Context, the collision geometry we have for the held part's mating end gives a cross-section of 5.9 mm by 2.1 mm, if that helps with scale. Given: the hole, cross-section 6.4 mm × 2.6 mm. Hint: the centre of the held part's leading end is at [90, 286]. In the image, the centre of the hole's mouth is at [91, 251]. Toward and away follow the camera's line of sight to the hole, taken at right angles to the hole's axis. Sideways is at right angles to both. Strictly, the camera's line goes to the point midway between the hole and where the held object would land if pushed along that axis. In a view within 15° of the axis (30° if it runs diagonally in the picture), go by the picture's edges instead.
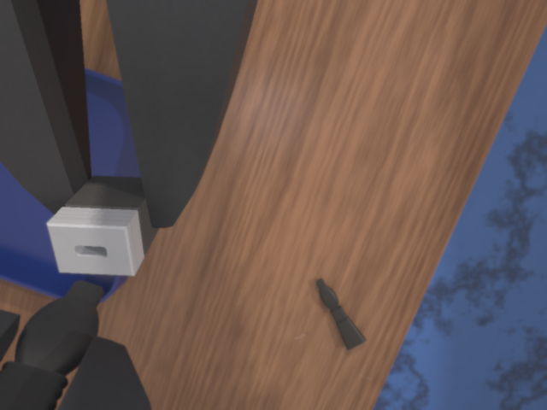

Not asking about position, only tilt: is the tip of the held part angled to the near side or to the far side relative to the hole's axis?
far side

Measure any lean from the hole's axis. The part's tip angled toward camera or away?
away

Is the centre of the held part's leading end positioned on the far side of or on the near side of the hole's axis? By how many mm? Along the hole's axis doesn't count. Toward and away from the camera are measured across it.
far side, 5 mm

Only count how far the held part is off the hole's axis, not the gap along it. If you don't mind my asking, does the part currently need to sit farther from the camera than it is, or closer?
closer

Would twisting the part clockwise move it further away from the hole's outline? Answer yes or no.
Yes

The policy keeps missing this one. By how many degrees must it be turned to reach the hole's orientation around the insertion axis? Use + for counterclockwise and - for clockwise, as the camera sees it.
23°

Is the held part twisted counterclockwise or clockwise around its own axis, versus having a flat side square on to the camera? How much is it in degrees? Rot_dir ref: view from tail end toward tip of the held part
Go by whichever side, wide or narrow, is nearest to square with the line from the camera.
counterclockwise, 10 deg

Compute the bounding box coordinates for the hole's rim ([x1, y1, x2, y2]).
[74, 245, 107, 257]

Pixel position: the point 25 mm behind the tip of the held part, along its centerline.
[34, 377]

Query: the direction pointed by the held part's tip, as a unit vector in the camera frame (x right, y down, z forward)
[-0.08, -0.34, 0.94]

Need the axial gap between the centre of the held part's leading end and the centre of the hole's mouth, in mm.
3 mm

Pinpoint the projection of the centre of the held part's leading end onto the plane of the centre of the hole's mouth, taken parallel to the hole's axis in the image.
[96, 276]

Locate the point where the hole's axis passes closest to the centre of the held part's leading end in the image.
[84, 261]
